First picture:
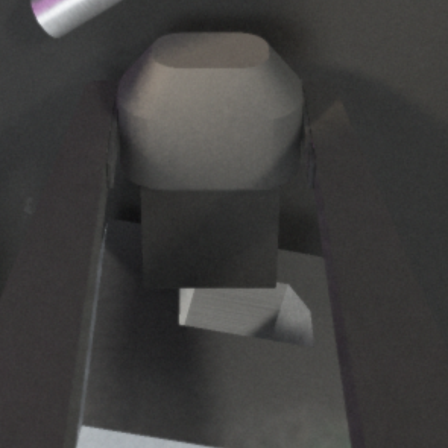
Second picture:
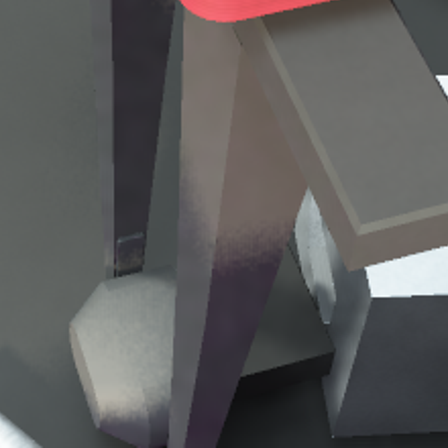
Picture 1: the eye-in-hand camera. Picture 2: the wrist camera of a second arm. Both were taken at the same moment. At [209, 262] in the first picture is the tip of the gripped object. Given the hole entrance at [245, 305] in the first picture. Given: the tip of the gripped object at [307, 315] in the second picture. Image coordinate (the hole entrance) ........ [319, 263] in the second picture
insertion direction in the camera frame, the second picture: [1.00, -0.03, 0.06]
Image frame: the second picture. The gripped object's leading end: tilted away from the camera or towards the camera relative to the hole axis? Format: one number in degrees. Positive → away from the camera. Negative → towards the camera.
+6.2
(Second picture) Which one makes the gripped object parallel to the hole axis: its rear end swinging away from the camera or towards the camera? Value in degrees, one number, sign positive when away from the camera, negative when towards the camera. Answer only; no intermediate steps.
+6.2
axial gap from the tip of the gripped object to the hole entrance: 2.2 mm
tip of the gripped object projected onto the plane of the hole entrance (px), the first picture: [206, 273]
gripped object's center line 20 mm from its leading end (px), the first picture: [210, 146]
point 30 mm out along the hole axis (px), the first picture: [299, 132]
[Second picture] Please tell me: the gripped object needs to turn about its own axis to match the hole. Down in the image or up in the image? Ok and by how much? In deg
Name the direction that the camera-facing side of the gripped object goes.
0.0°
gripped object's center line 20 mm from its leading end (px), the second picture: [182, 348]
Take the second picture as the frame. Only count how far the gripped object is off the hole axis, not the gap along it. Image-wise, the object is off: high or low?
Low
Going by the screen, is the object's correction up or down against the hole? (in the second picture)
The correction is up on the screen.
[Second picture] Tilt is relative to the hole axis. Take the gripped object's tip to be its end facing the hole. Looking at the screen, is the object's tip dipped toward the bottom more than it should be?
No
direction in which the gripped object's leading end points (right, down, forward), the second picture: [0.96, -0.19, 0.21]
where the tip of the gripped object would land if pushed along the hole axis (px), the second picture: [321, 315]
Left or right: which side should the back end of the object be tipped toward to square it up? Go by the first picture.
Right
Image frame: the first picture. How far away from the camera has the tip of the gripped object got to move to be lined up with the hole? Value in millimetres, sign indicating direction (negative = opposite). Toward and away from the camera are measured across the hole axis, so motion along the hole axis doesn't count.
-3.9
